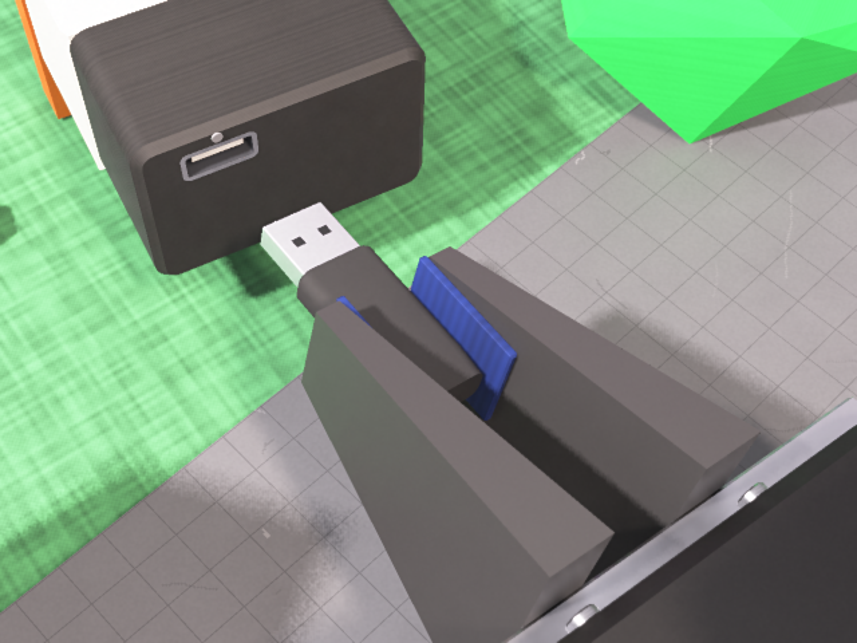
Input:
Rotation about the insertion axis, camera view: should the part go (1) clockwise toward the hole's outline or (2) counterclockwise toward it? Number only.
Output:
2

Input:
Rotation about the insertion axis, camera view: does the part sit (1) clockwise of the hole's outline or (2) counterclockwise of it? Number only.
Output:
1

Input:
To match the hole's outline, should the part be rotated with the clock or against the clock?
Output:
against

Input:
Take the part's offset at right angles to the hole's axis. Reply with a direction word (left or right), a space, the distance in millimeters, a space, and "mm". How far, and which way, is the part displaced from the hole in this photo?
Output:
right 5 mm

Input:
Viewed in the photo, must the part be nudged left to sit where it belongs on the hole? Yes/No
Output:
Yes

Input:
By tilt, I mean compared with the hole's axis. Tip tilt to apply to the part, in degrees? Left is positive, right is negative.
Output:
-10°

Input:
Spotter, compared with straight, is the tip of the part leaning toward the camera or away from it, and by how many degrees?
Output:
Toward the camera, 4°

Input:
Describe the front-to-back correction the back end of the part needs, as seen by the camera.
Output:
Leaning toward the camera

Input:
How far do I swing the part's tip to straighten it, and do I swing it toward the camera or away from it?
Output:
4°, away from the camera
